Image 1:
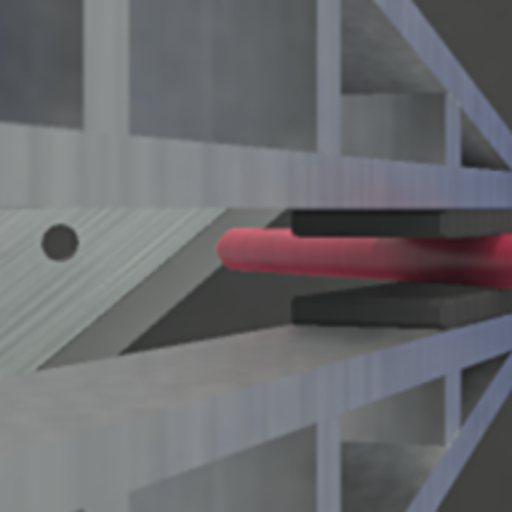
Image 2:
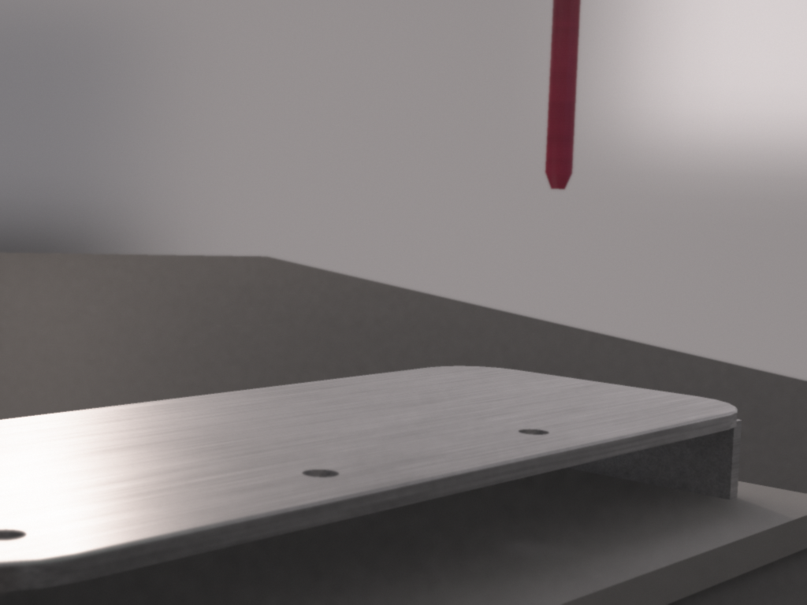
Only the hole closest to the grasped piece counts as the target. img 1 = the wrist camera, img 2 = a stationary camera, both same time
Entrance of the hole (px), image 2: (533, 431)
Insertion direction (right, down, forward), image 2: [-0.04, 1.00, 0.09]
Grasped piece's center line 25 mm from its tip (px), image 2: (565, 35)
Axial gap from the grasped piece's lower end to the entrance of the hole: 40.3 mm
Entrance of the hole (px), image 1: (60, 242)
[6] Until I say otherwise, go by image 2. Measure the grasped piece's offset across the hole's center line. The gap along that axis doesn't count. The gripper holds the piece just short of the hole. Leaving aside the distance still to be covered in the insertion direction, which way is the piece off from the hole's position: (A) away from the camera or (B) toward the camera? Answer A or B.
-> A
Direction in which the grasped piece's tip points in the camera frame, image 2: [-0.04, 1.00, 0.09]
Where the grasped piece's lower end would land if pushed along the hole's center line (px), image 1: (76, 241)
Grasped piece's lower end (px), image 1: (224, 248)
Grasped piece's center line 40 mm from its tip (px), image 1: (449, 258)
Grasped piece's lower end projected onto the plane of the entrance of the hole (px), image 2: (546, 431)
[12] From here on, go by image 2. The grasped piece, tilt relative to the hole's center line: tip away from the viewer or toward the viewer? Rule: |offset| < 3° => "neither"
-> neither
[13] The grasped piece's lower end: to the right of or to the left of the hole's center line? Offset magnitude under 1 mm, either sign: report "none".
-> Right
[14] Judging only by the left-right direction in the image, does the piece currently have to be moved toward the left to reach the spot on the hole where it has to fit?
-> Yes
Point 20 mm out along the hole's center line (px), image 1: (125, 246)
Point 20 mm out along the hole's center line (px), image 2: (539, 312)
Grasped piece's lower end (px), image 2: (557, 189)
